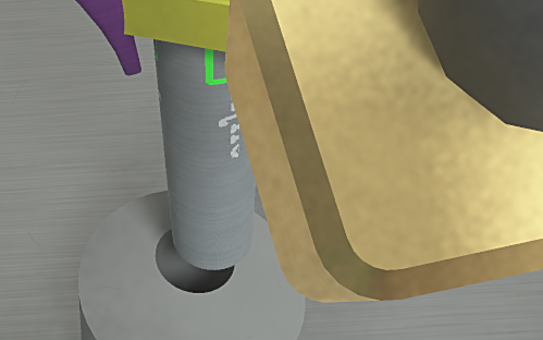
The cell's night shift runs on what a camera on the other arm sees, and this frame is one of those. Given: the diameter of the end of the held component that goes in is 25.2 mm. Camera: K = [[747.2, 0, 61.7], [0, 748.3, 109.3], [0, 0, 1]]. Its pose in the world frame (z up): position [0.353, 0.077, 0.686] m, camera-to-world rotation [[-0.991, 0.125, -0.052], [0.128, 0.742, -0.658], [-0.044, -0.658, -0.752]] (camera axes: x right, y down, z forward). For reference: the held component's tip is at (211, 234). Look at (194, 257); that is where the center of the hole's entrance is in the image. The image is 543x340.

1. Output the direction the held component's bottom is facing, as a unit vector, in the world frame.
[-0.12, 0.00, -0.99]

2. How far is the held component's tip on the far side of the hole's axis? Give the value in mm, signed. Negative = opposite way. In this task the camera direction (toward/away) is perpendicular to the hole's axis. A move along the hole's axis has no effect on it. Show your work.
Bottom at (211, 234), hole at (194, 257)
Gap along the axis ≈ 13.2 mm
Pushed straight in, it lands at (207, 255)
Its miss has a component of 4.5 px to the far side
Scale that way ≈ 2.6 px/mm
Offset = 4.5 / 2.6 = 1.7 mm
So: 1.7

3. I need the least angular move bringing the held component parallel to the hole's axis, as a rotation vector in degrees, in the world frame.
[0, -7, 0]

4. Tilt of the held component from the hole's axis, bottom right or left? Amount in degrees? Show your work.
Bottom at (211, 234)
50 mm back along its center line: (210, 139)
If it were straight, that would be at (231, 135)
The difference has a component of 20.5 px left
At about 3.78 px/mm, that's 20.5 / 3.78 = 5.4 mm
Its rear end leans asin(5.4 / 50) = 6° that way, so its bottom points right
So: right, 6°

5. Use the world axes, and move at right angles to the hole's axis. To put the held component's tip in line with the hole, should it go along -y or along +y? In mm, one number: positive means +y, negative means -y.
0.0

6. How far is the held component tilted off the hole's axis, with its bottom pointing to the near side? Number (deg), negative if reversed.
-3

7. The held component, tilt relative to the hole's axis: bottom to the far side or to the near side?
far side
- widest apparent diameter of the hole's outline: 81 px
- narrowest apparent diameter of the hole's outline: 68 px
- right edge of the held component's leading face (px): (251, 240)
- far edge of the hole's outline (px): (201, 224)
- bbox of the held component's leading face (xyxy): [172, 201, 252, 269]
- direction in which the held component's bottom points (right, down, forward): [0.16, 0.64, 0.75]
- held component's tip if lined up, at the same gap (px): (198, 236)
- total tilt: 7°
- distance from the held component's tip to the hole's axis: 4.3 mm
